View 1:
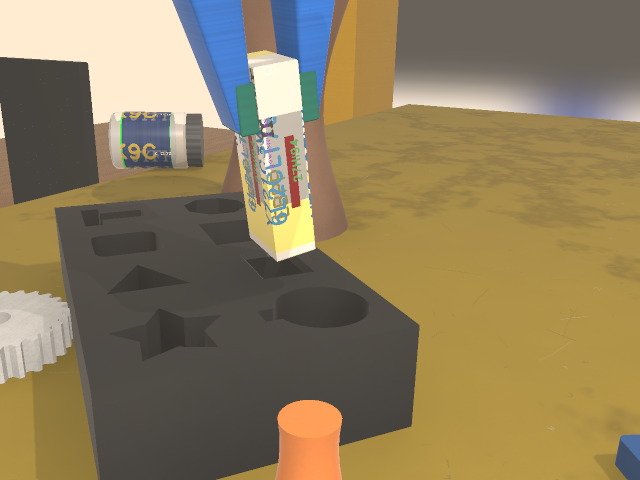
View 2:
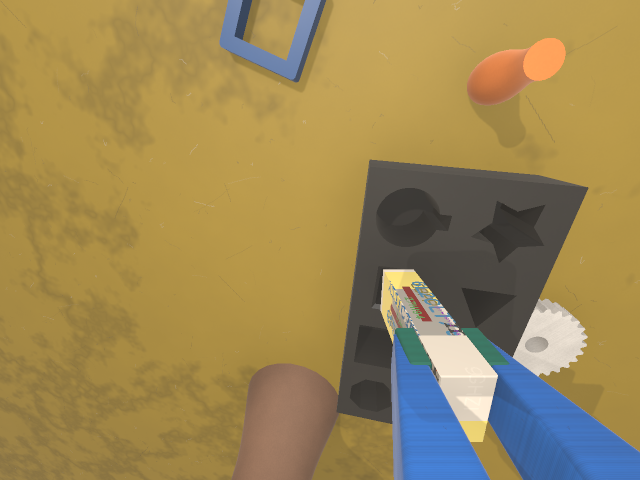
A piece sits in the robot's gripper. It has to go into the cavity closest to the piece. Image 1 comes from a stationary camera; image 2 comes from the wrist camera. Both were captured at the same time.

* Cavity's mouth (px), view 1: (275, 262)
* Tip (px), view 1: (281, 243)
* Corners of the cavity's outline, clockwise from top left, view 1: (245, 254), (283, 249), (307, 270), (266, 276)
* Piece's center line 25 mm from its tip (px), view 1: (274, 178)
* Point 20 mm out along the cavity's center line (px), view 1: (275, 210)
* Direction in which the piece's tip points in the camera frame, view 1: [0.08, 0.89, 0.45]
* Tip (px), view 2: (396, 289)
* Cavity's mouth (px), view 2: (392, 290)
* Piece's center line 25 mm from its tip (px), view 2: (412, 319)
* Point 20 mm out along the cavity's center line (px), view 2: (396, 313)
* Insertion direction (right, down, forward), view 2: [0.16, -0.35, 0.92]
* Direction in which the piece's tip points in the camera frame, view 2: [0.00, -0.28, 0.96]
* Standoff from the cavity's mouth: 9.3 mm
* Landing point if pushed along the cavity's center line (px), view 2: (394, 280)
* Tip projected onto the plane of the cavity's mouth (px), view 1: (281, 268)
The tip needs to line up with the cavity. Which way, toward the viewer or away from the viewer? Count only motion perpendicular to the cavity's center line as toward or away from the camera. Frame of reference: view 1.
Away
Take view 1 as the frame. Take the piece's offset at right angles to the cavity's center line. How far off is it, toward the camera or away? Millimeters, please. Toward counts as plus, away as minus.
+6.0 mm
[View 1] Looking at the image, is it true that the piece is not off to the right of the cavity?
No
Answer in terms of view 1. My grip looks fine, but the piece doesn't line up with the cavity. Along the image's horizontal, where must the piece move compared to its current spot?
To the left of it.
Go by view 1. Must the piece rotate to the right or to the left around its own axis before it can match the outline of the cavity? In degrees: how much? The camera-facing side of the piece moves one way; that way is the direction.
5° left
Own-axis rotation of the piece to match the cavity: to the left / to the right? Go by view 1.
Left
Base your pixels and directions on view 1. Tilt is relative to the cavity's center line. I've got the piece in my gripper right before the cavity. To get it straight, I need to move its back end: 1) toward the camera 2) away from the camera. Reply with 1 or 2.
2
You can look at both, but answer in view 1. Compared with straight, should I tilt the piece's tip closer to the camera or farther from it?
Closer to the camera.
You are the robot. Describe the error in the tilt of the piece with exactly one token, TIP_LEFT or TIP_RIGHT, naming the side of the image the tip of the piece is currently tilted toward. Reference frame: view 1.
TIP_RIGHT
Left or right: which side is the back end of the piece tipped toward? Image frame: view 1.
Left
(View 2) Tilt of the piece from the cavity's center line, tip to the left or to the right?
Left
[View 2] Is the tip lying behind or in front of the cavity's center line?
In front
